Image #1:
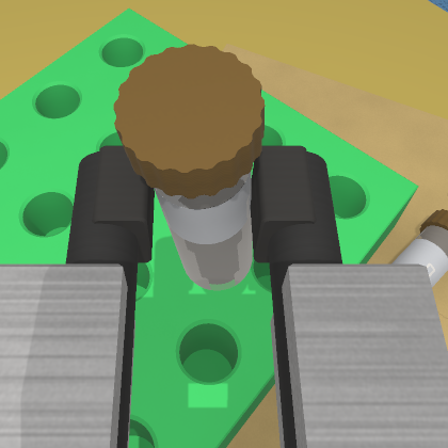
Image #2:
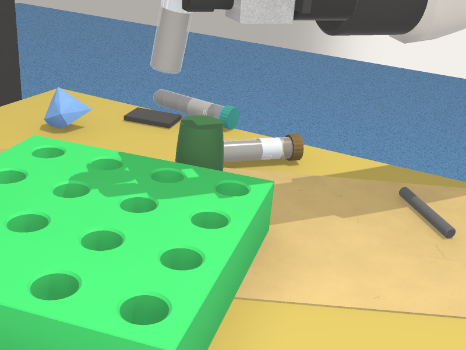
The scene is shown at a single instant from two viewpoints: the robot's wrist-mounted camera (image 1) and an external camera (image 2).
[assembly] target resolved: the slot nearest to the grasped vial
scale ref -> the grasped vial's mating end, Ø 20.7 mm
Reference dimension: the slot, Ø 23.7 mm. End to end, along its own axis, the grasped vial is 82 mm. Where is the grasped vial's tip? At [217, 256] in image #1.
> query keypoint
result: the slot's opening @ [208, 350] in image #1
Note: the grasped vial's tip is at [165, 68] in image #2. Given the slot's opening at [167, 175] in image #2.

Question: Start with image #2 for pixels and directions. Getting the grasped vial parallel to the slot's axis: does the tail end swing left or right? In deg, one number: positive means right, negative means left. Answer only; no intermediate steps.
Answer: -9

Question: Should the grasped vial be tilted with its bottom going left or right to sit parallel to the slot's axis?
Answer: right

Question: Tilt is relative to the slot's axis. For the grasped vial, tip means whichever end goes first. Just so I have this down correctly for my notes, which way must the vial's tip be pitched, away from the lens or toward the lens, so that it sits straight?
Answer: Toward

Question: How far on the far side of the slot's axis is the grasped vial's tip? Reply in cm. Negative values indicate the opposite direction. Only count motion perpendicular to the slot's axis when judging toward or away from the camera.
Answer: -0.1
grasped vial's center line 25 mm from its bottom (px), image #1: [211, 226]
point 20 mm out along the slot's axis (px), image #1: [210, 334]
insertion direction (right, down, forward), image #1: [0.00, 0.57, 0.82]
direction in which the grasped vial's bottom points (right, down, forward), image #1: [0.10, 0.46, 0.88]
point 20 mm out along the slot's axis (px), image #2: [168, 149]
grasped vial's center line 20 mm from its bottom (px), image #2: [170, 39]
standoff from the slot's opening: 7.8 cm
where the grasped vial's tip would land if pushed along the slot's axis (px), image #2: [162, 175]
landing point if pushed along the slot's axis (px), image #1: [210, 341]

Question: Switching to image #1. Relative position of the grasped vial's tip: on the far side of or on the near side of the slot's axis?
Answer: far side

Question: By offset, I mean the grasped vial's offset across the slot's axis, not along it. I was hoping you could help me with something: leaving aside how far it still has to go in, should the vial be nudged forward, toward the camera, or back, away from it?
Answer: forward

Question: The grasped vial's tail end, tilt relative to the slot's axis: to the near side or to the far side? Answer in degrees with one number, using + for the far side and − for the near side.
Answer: -8
